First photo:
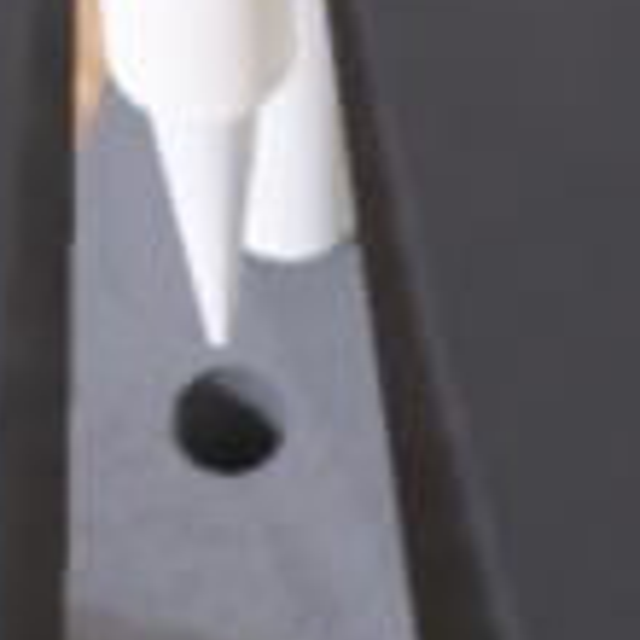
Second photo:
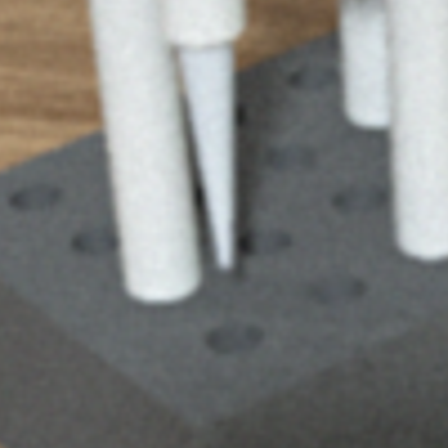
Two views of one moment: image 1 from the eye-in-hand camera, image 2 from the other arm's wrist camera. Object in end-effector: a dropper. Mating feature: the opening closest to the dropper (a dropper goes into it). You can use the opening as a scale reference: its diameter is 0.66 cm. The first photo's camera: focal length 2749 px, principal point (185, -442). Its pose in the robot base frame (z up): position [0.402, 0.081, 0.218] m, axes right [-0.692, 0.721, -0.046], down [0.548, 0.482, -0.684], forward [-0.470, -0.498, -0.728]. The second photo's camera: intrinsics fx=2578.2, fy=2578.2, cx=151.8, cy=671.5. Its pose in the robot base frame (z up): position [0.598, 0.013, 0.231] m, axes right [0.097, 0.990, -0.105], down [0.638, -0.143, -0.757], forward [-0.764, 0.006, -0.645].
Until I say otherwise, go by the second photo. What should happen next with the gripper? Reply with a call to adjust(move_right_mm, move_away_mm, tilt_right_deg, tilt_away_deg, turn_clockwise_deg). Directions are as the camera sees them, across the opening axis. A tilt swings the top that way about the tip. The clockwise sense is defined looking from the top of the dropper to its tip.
adjust(0.2, 0.0, 0, 0, 0)
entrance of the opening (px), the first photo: (229, 420)
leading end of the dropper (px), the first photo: (221, 334)
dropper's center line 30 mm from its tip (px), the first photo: (201, 18)
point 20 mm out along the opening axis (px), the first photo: (216, 240)
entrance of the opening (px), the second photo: (235, 337)
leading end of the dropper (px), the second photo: (225, 263)
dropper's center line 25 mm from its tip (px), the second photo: (206, 55)
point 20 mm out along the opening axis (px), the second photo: (219, 180)
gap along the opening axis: 9.7 mm
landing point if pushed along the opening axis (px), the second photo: (233, 337)
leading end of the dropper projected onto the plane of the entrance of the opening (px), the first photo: (227, 417)
